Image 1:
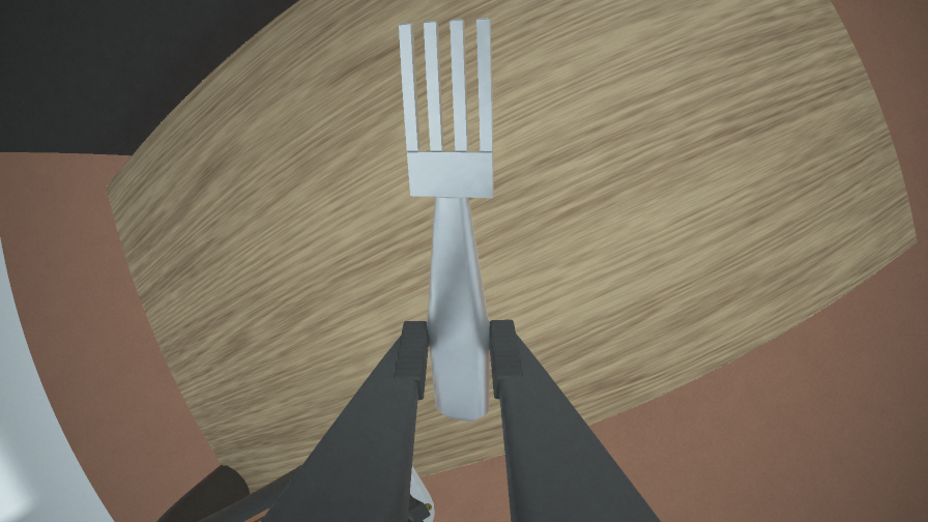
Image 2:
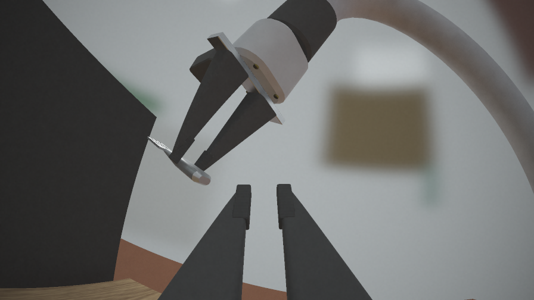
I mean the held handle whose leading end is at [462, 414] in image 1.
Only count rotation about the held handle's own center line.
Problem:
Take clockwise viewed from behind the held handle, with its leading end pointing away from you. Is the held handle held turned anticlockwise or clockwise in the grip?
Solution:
Clockwise
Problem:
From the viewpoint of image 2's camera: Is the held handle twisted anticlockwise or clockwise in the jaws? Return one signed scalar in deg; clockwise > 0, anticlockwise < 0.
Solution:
-12
